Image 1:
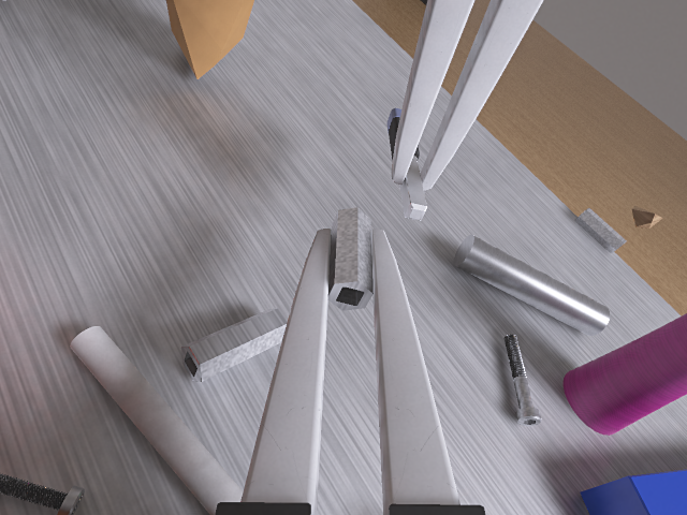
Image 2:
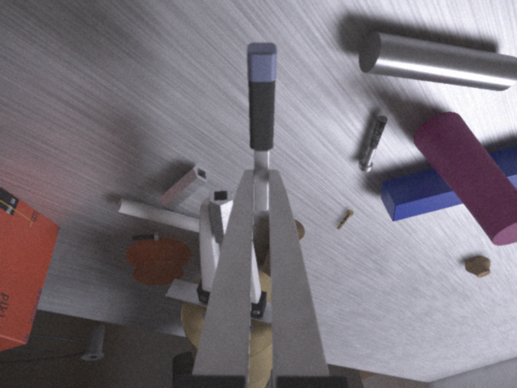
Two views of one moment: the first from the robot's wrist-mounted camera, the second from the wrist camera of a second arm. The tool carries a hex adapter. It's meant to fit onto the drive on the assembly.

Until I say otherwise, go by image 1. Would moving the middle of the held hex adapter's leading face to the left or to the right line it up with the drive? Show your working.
Leading end at (351, 221), drive at (416, 214)
Gap along the axis ≈ 0.3 mm
Pushed straight on, it lands at (351, 221)
Its miss has a component of 65.2 px to the left
Scale that way ≈ 2.92 px/mm
Offset = 65.2 / 2.92 = 22.3 mm
Answer: right
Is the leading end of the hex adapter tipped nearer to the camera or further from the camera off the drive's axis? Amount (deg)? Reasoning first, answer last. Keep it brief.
Leading end at (351, 221)
30 mm back along its center line: (350, 284)
If it were straight, that would be at (351, 282)
The difference has a component of 2.0 px further from the camera
At about 2.42 px/mm, that's 2.0 / 2.42 = 0.8 mm
Its tail end leans asin(0.8 / 30) = 2° that way, so its leading end points nearer to the camera
Answer: nearer, 2°
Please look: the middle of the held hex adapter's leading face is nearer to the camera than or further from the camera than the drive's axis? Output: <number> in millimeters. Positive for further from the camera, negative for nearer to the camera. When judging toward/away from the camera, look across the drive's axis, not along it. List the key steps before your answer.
Image 1: leading end at (351, 221), drive at (416, 214)
Image 2: leading end at (220, 195), drive at (261, 207)
Let g be the gap along the axis, d the offset away from image 1's camera, and s the offset to the right in image 1
s ≈ -22.3 mm
In image 1 it looks -1.8 mm out along the axis: 0.6 g + 0.8 d + 0.1 s = -1.8
In image 2 it looks -5.9 mm out along the axis: 0.69 g - 0.67 d + 0.27 s = -5.9
Solving: g = 0.4 mm, d = 0.2 mm
Answer: +0.2
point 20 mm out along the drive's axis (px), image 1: (423, 252)
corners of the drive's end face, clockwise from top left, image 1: (411, 206), (426, 209), (420, 221), (406, 218)
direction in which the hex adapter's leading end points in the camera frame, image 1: [0.02, -0.68, 0.73]
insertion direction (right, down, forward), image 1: [0.02, -0.66, 0.75]
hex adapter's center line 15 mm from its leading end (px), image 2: (222, 215)
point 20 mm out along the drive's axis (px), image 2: (261, 233)
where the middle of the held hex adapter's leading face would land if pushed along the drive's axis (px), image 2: (220, 195)
